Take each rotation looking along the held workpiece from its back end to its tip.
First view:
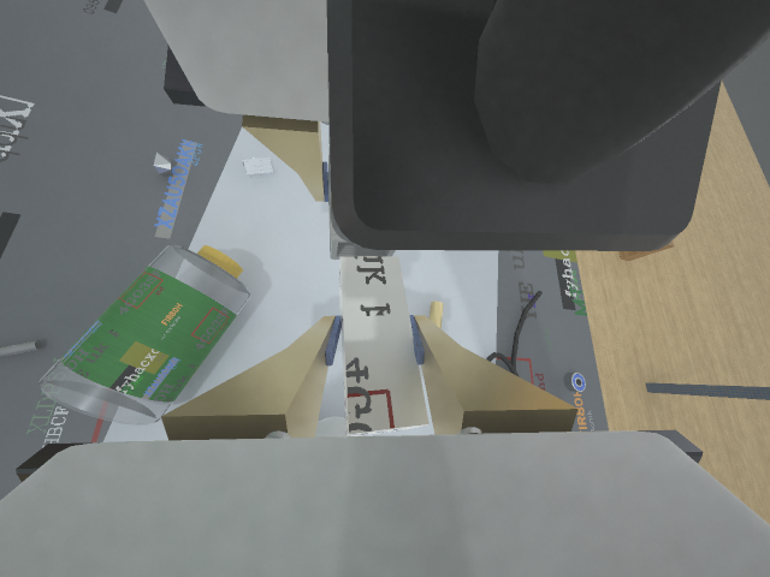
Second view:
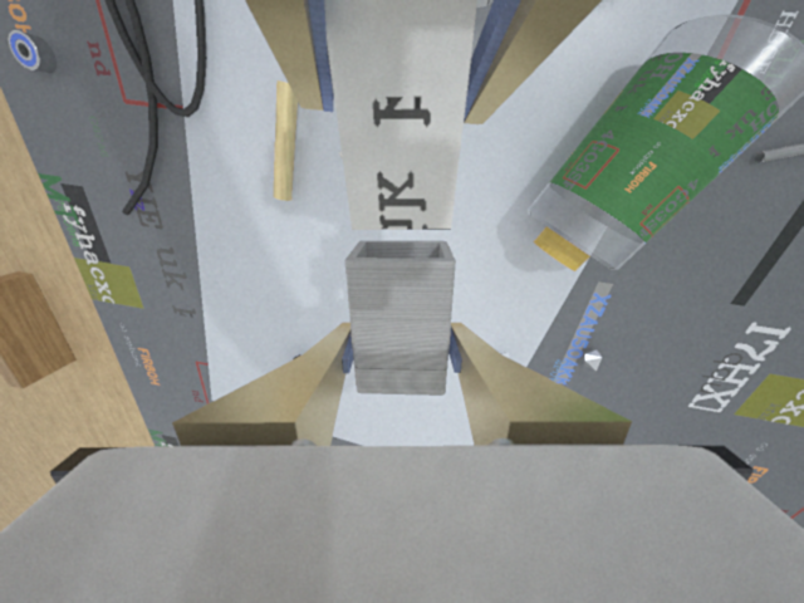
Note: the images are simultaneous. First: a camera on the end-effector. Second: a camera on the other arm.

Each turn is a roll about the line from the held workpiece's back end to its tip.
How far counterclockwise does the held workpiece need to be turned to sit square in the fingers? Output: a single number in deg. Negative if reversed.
8
